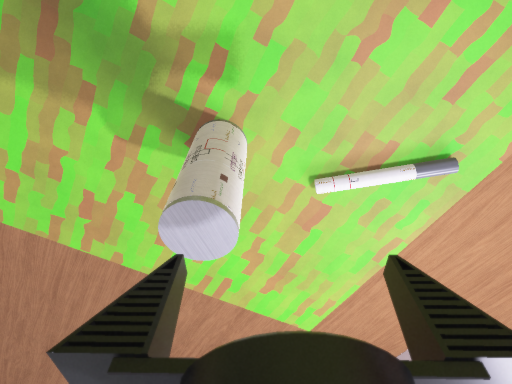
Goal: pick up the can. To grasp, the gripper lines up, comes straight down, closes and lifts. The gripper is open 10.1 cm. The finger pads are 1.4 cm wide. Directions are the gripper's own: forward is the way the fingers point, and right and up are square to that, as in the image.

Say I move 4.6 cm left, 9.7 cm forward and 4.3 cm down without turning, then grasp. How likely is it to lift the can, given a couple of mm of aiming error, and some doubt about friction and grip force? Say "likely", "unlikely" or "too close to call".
too close to call

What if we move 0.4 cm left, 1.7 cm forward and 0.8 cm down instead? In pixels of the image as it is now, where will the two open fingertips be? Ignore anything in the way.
(187, 250) and (365, 250)

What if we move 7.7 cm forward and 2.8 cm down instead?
(211, 213) and (345, 213)

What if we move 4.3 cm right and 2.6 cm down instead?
(269, 296) and (455, 297)

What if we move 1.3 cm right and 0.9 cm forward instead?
(213, 250) and (404, 250)
